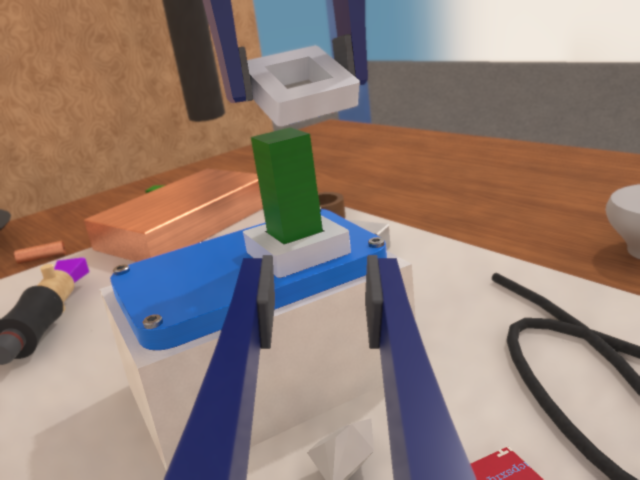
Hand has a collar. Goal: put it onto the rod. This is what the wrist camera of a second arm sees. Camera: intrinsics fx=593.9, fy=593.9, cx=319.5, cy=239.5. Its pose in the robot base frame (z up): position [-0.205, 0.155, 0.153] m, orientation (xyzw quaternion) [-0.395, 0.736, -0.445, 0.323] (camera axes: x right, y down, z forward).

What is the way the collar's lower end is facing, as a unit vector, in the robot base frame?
[0.36, -0.04, -0.93]
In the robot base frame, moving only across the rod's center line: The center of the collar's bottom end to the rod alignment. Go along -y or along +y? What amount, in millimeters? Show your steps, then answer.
Move right ≈ -8.7 mm, along [-0.42, -0.91, 0.00]
Move farther from the camera ≈ -1.6 mm, along [0.91, -0.42, 0.00]
y: -8.7 × -0.91 + -1.6 × -0.42 = 8.6 mm
Final answer: +y, 8.6 mm
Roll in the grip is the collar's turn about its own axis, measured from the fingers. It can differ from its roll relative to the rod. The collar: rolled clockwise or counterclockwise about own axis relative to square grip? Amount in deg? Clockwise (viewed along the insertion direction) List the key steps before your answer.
Across its lower end, its midline runs from (258, 105) to (336, 86)
Square in the fingers, that would run from (255, 101) to (340, 89)
So it's rolled about 11° counterclockwise
Final answer: Counterclockwise, 11°
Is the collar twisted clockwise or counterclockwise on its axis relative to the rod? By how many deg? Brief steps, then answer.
Across its lower end, its midline runs from (258, 105) to (336, 86)
Matched to the rod, that would run from (258, 106) to (336, 85)
So it's rolled about 1° clockwise
Final answer: Clockwise, 1°
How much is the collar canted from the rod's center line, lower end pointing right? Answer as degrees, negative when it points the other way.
-7
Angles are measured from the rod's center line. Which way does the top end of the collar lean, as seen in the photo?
Right
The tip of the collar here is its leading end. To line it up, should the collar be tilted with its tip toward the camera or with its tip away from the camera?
Tilt it 20° with its tip toward the camera.
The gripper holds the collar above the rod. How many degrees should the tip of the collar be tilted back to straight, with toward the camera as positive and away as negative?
+20°
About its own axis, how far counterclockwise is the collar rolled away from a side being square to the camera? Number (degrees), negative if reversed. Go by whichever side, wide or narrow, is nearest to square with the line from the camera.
27
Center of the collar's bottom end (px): (298, 95)
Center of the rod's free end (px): (279, 135)
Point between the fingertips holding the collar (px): (297, 93)
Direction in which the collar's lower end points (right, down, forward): [-0.03, 0.73, 0.68]
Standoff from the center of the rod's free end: 12.8 mm
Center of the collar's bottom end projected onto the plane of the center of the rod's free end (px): (303, 130)
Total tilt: 21°
